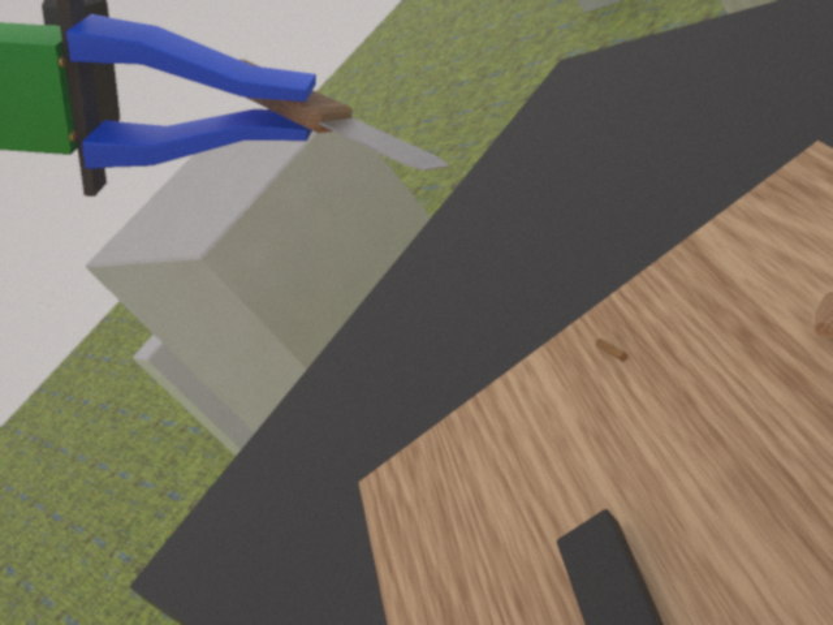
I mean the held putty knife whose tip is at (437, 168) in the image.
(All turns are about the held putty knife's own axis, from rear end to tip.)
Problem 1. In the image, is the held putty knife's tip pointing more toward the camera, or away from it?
toward
